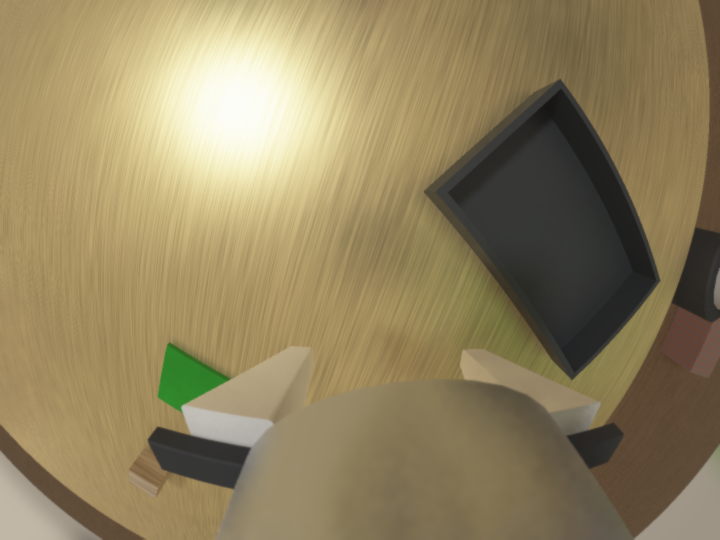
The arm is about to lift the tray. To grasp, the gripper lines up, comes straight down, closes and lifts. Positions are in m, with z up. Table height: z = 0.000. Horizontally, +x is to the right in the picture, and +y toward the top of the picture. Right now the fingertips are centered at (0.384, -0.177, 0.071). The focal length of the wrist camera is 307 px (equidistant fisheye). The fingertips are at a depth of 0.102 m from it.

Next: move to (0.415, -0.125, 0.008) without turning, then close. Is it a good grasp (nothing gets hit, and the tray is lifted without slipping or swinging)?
Yes

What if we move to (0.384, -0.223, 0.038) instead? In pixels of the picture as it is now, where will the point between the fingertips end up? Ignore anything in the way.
(380, 402)

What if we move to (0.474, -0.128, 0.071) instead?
(617, 227)
